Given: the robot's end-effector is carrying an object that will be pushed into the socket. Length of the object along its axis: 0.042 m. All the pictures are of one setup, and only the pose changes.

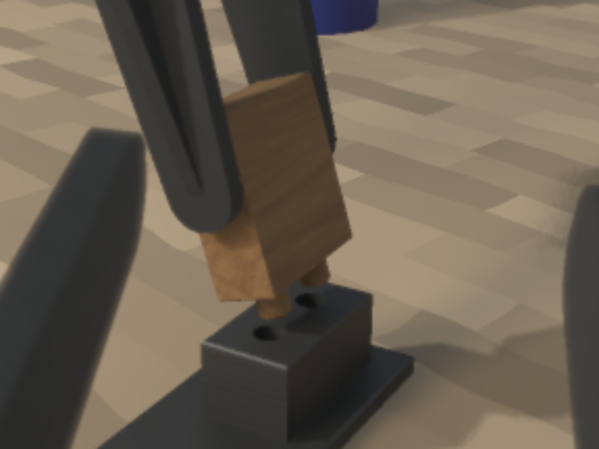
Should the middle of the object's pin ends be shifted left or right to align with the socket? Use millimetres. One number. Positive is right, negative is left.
-1.3
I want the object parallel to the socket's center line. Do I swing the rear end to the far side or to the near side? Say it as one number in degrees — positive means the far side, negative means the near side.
-9

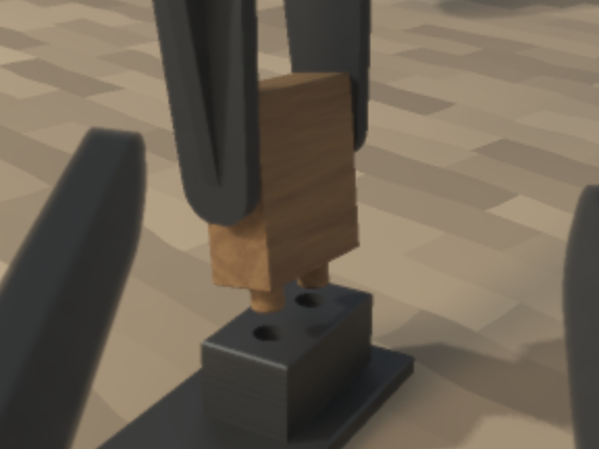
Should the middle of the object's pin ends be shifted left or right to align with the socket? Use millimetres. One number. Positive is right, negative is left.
-0.2
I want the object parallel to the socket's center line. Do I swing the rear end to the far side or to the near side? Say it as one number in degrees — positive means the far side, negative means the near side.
-9

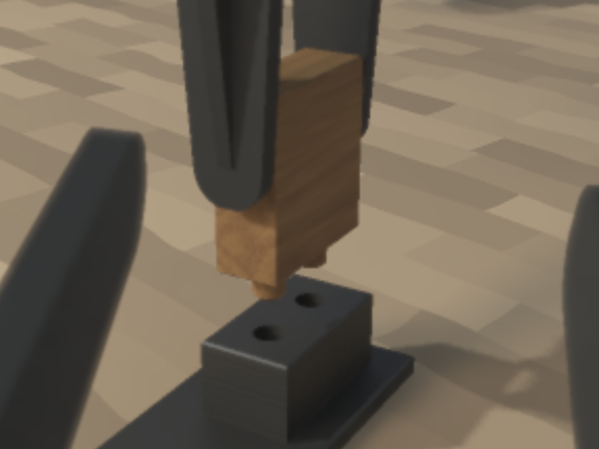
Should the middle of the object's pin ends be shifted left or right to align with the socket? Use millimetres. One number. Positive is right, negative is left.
0.0
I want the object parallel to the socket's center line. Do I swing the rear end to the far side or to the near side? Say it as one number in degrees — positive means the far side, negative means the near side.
0

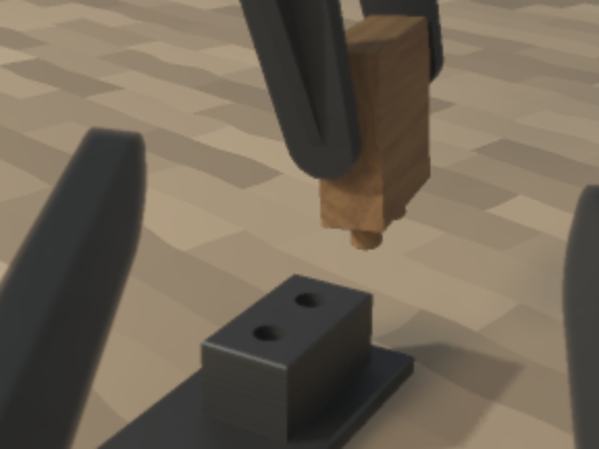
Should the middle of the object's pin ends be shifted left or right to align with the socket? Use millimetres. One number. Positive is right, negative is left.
-18.0
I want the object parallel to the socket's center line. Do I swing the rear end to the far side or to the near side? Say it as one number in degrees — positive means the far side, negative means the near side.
-1

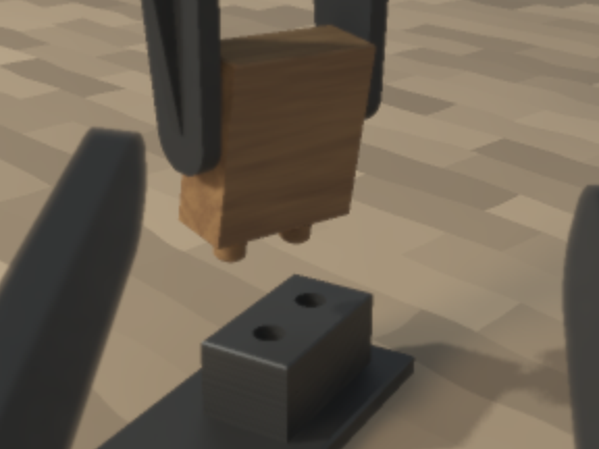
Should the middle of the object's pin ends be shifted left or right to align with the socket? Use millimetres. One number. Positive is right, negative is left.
5.7
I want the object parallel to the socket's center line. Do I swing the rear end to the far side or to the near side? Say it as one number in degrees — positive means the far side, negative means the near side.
4

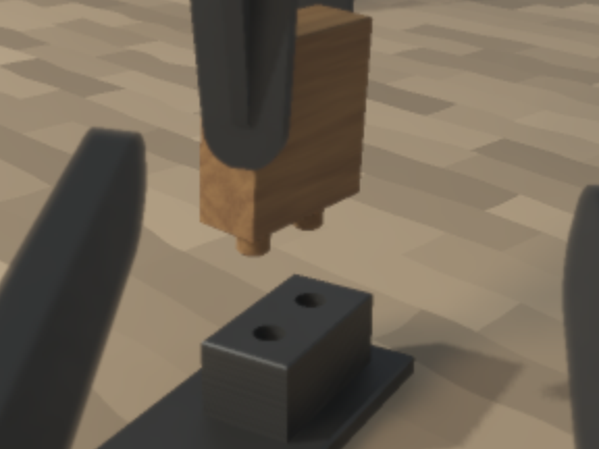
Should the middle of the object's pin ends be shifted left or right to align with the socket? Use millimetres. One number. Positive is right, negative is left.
2.0
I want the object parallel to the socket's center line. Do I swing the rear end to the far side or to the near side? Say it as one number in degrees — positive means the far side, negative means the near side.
1

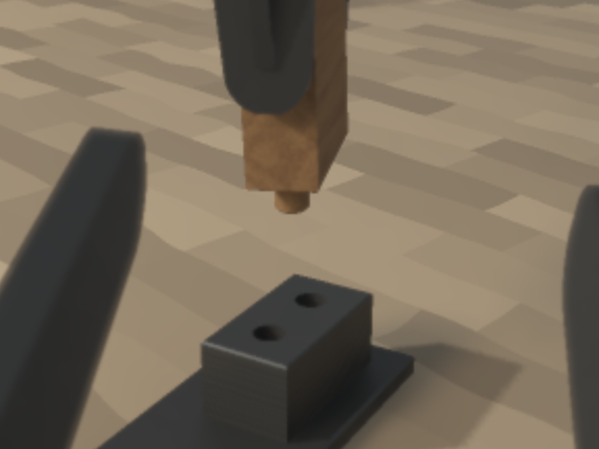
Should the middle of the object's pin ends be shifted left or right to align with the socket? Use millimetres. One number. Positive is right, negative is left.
-2.0
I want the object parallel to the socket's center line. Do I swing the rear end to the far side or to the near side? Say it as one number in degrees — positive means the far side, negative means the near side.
0

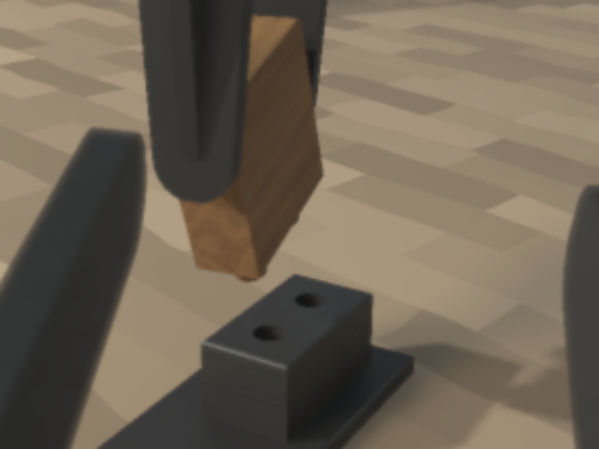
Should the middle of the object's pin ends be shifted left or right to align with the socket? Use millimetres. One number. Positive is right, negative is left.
4.5
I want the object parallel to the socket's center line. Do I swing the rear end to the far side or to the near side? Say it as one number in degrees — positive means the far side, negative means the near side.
15
